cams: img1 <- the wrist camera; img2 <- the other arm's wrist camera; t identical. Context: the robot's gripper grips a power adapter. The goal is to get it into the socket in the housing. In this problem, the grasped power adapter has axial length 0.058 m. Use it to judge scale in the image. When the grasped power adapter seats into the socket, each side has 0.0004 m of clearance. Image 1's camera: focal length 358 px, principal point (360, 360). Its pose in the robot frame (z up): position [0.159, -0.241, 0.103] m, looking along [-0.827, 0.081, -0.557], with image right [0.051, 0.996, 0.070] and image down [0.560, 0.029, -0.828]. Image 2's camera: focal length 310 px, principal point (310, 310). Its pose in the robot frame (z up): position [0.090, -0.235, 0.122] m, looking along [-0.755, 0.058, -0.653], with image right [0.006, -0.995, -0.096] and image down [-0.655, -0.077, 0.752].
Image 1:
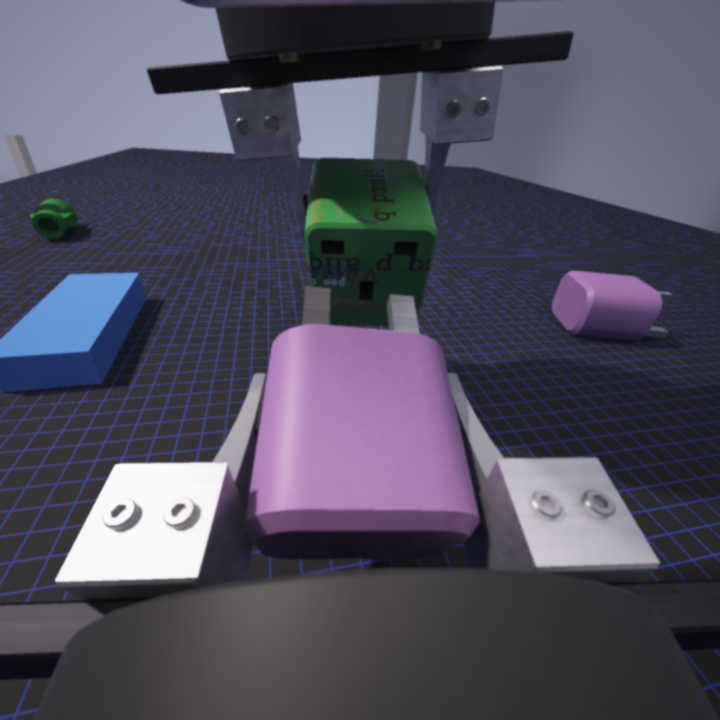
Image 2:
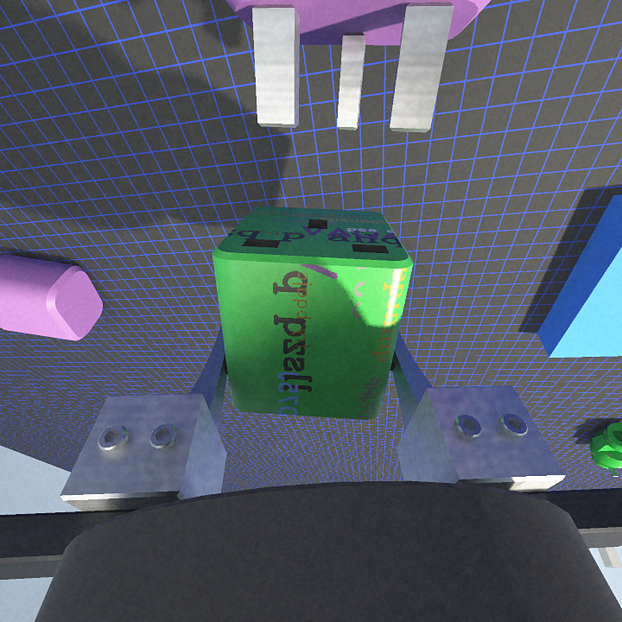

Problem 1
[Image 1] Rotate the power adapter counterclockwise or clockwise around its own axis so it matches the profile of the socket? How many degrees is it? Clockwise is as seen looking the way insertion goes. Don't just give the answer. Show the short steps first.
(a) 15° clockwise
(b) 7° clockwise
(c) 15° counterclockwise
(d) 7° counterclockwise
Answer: Across its tip, its midline runs from (304, 316) to (402, 324)
Matched to the socket, that would run from (304, 320) to (403, 320)
So it's rolled about 7° clockwise
=> d

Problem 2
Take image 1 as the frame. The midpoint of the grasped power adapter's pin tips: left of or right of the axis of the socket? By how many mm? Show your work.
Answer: Tip at (354, 320), socket at (367, 273)
Gap along the axis ≈ 20.5 mm
Pushed straight in, it lands at (353, 273)
Its miss has a component of 14.4 px left
Scale that way ≈ 3.12 px/mm
Offset = 14.4 / 3.12 = 4.6 mm
=> Left, 4.6 mm
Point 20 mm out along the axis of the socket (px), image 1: (370, 318)
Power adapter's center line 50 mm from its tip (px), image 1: (359, 501)
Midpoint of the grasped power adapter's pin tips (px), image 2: (345, 129)
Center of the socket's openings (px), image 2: (317, 232)
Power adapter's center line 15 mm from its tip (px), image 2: (353, 28)
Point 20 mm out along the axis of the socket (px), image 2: (321, 131)
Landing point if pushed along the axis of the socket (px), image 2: (337, 233)
